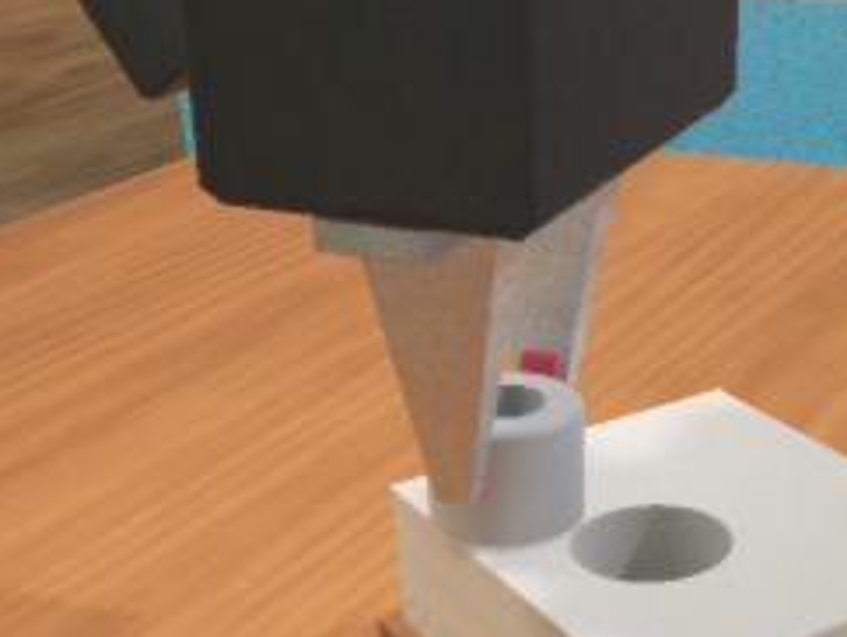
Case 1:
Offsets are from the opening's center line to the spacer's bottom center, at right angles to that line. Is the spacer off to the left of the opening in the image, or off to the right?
It's off to the left.

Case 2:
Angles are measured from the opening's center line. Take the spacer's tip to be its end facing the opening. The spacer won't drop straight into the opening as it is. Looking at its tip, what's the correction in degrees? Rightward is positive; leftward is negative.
+2°

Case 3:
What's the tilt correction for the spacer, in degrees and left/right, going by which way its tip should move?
2° right

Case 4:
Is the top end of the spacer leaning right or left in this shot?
Right.

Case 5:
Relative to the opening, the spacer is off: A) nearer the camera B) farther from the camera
B
